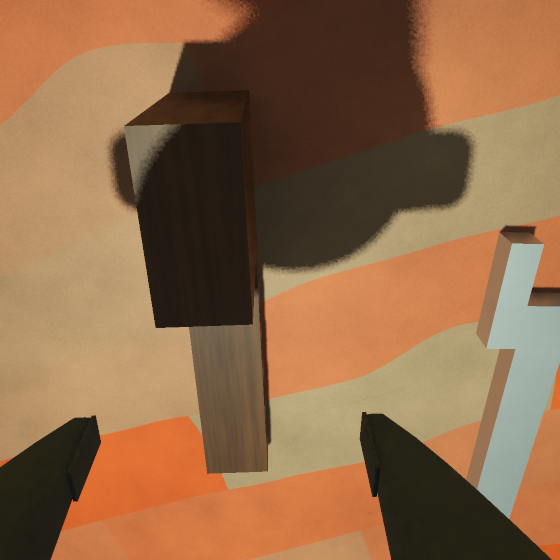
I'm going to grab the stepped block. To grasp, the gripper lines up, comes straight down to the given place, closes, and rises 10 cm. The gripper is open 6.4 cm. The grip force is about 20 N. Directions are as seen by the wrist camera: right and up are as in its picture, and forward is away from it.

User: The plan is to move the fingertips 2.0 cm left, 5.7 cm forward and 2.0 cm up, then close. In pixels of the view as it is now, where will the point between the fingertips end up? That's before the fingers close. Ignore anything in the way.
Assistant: [187, 324]

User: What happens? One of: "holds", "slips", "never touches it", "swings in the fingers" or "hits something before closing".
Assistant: never touches it
